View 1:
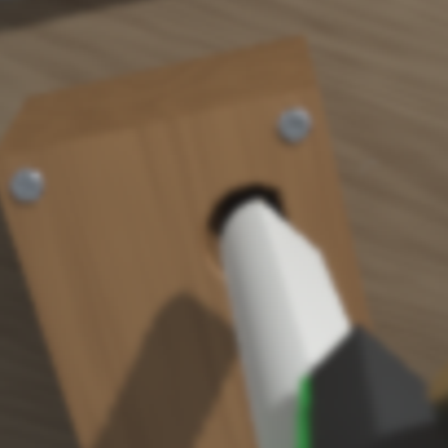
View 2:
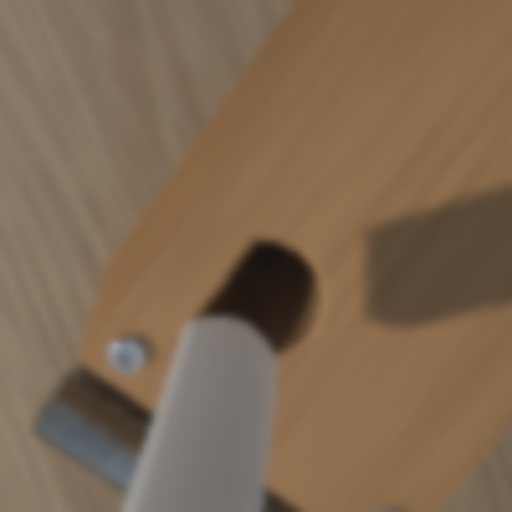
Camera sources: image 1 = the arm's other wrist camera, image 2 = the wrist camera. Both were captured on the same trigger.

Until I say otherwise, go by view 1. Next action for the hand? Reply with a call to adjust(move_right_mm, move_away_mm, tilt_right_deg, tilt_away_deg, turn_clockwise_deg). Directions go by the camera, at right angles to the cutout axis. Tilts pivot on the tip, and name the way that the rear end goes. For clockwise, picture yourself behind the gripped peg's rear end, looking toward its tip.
adjust(-2.3, 6.0, -4, 1, 34)
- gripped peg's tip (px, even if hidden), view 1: (269, 246)
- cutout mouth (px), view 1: (255, 237)
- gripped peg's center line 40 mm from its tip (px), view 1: (297, 335)
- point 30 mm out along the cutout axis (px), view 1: (258, 295)
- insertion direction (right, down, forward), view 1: [-0.09, -0.40, 0.91]
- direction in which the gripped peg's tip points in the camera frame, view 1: [-0.16, -0.38, 0.91]
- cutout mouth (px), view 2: (260, 300)
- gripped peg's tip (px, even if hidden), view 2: (218, 373)
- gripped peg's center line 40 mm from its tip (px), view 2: (191, 486)
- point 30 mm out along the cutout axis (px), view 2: (263, 371)
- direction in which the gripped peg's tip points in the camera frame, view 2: [0.11, -0.18, 0.98]
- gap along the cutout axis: 23.9 mm
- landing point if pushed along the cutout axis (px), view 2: (221, 316)
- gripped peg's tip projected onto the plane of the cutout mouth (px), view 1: (266, 203)

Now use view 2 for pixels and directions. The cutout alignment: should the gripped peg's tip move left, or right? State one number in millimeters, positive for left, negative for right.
-5.9

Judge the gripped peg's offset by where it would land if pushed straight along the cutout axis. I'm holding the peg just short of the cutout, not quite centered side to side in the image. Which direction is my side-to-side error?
Leftward.

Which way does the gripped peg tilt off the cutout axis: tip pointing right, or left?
right

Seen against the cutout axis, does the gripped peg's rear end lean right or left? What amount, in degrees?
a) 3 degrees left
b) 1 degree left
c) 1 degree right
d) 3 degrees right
a

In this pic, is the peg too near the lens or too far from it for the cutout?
Too far

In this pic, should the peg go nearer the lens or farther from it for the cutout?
Nearer
